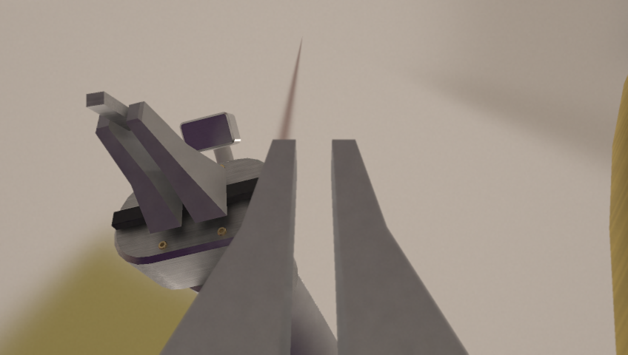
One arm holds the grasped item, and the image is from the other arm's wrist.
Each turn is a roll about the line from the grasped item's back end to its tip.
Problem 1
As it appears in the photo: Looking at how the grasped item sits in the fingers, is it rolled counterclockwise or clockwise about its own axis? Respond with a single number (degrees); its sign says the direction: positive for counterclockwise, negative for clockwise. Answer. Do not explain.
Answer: -6.4
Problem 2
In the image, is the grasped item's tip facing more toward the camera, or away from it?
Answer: Toward
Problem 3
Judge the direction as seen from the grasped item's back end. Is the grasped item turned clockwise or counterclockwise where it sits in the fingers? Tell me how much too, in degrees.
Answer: 6.4° counterclockwise
